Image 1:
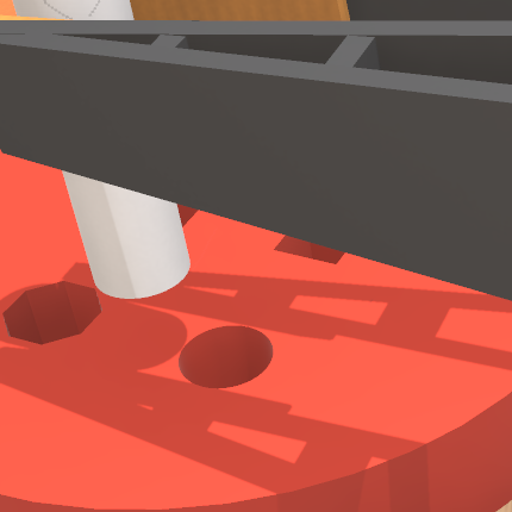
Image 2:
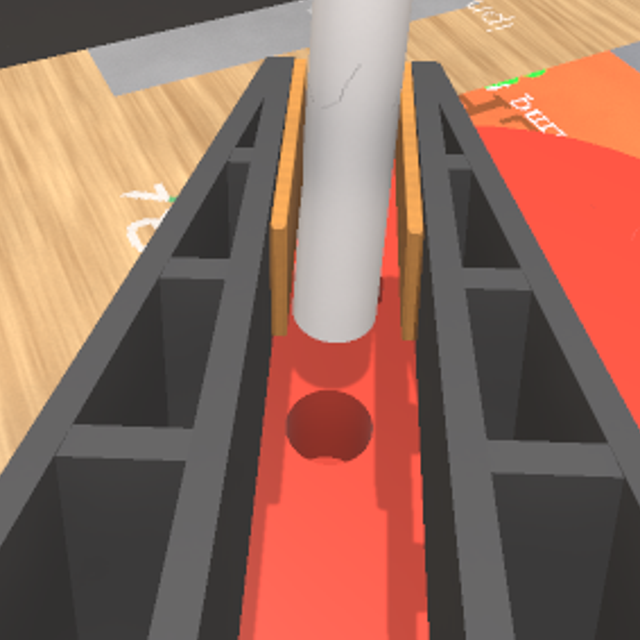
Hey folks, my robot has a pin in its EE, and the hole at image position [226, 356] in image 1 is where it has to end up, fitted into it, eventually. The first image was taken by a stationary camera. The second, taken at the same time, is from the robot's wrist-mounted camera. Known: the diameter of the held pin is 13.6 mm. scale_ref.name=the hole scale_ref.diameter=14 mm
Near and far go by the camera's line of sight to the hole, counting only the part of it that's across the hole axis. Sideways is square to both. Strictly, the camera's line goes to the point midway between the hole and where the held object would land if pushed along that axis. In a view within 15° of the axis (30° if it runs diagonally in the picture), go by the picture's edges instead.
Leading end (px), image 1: (142, 270)
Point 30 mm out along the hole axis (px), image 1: (191, 192)
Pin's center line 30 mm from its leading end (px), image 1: (94, 85)
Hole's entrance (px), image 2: (329, 426)
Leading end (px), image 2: (334, 310)
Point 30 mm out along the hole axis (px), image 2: (336, 288)
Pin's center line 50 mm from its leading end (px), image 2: (358, 44)
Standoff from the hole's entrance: 14.2 mm
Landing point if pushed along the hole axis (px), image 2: (331, 371)
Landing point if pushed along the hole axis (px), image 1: (160, 342)

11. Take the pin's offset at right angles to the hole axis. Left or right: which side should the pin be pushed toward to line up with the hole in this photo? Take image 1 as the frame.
right

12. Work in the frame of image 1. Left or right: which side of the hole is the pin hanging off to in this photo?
left

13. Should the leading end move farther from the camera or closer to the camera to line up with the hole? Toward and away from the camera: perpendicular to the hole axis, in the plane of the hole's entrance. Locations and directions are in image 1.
Closer

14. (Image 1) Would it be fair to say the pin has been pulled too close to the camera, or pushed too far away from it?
pushed

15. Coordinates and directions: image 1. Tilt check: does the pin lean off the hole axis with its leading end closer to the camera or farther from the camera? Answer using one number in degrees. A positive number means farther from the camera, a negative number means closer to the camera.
-3

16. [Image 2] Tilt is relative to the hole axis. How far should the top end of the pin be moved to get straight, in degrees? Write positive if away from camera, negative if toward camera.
-2°

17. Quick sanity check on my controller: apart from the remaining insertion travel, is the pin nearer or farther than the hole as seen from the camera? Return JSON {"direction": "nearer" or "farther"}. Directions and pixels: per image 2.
{"direction": "farther"}

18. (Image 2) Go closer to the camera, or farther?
Closer.
